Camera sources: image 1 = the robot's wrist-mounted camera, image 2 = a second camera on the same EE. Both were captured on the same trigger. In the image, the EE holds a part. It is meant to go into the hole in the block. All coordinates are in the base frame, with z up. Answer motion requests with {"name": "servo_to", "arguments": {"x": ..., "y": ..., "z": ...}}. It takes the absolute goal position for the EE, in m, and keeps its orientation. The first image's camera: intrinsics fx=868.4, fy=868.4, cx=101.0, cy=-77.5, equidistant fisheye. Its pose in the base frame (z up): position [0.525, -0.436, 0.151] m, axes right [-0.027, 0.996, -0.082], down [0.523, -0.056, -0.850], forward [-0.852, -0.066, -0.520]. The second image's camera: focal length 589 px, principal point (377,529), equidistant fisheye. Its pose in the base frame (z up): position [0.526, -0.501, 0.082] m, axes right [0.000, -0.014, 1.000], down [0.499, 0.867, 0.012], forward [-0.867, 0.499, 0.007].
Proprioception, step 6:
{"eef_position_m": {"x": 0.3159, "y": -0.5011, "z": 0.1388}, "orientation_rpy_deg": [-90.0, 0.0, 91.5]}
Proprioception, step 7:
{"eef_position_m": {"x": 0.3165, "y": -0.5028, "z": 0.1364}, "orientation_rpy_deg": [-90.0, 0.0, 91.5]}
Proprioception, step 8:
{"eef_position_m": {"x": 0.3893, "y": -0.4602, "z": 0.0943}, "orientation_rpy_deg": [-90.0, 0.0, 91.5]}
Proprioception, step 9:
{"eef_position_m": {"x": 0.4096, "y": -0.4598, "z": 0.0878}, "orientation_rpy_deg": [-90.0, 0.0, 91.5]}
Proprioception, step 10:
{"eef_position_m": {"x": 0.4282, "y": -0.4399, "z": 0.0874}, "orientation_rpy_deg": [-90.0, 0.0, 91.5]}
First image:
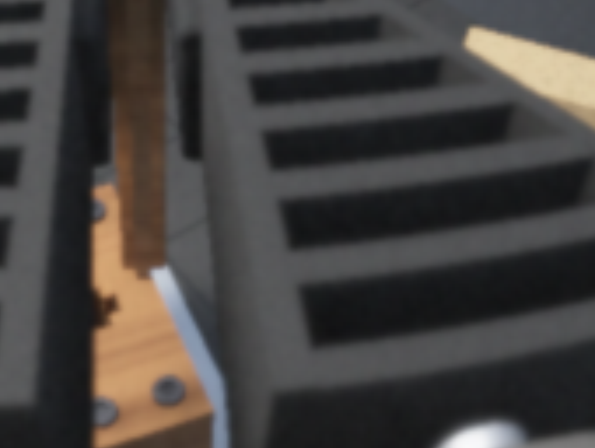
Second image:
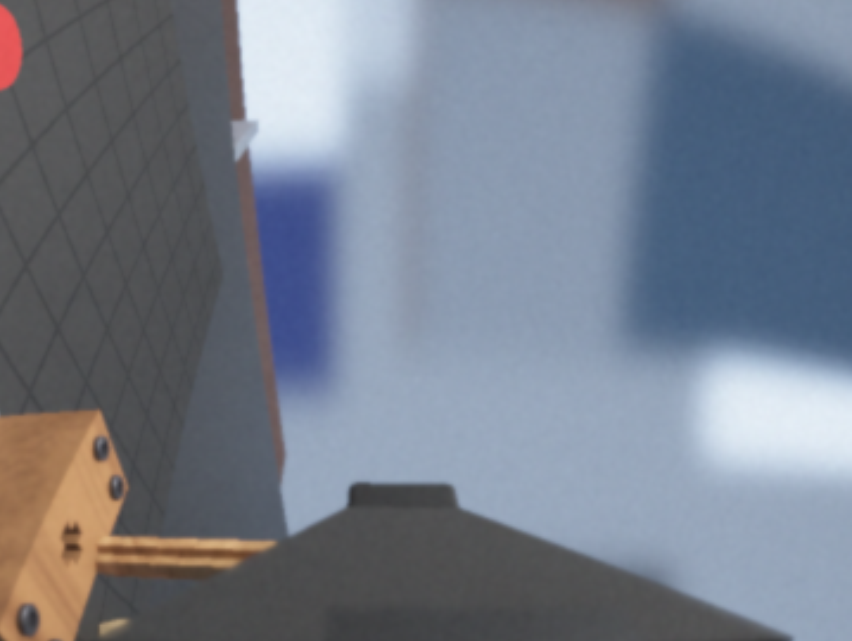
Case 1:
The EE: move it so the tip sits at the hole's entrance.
{"name": "servo_to", "arguments": {"x": 0.4369, "y": -0.4479, "z": 0.0871}}
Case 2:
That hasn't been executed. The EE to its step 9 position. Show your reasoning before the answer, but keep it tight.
Now at {"x": 0.4282, "y": -0.4399, "z": 0.0874}
Move by {"x": -0.0186, "y": -0.0199, "z": 0.0004}
x: 0.4282 - 0.0186 = 0.4096
y: -0.4399 - 0.0199 = -0.4598
z: 0.0874 + 0.0004 = 0.0878
=> {"name": "servo_to", "arguments": {"x": 0.4096, "y": -0.4598, "z": 0.0878}}
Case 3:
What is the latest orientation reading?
[-90.0, 0.0, 91.5]
